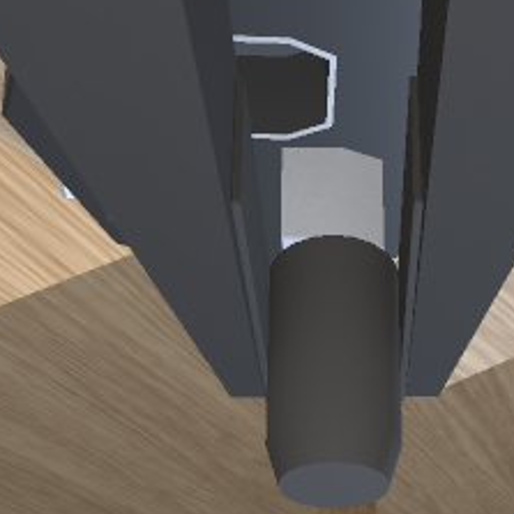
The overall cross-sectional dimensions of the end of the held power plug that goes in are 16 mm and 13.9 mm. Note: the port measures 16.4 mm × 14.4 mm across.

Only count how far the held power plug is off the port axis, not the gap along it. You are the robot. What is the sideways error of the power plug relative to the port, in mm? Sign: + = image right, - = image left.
+7.6 mm

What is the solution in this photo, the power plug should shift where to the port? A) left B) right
A

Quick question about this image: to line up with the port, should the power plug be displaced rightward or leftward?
It should be displaced leftward.

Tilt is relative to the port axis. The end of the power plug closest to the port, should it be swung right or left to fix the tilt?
It should be swung left.

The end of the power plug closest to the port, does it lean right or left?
It leans right.

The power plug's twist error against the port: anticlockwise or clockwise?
The twist error is anticlockwise.

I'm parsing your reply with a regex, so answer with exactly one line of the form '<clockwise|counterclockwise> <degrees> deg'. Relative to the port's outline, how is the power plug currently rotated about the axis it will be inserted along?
counterclockwise 4 deg

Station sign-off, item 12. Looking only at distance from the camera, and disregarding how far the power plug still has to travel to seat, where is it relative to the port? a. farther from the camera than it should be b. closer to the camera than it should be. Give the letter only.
a

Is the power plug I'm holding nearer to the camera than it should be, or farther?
It's farther than it should be.
